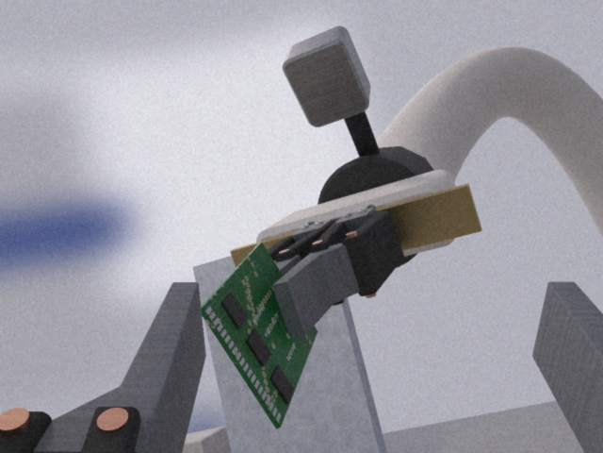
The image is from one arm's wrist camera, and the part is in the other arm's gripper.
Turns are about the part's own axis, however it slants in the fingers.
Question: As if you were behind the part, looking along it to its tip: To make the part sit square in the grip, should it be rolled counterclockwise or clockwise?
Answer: counterclockwise

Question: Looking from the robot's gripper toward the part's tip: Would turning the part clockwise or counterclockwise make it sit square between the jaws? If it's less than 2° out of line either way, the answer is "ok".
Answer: counterclockwise
